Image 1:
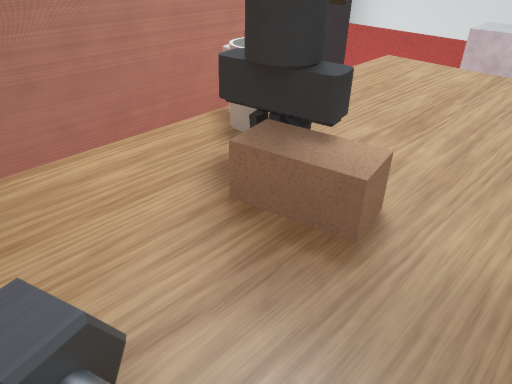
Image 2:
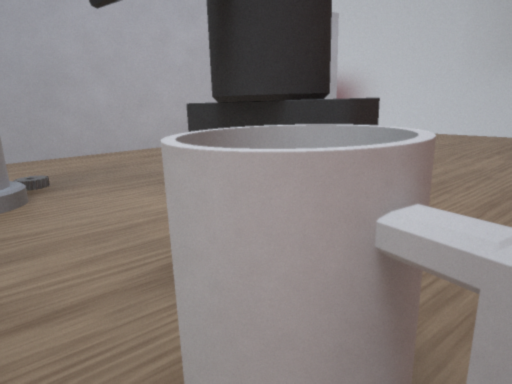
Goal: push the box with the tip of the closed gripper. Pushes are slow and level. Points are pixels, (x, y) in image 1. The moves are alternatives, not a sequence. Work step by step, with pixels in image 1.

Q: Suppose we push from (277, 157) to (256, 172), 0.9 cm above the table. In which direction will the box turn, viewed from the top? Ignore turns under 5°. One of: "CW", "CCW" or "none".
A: Center of mass: (307, 174)
Looking along the push, its line passes 5.4 cm right of the center of mass.
Pushing on the right turns it counterclockwise.
Answer: CCW

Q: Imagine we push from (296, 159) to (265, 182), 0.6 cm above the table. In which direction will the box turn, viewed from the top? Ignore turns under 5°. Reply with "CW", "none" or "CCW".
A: Center of mass: (307, 174)
Looking along the push, its line passes 3.9 cm right of the center of mass.
Pushing on the right turns it counterclockwise.
Answer: CCW
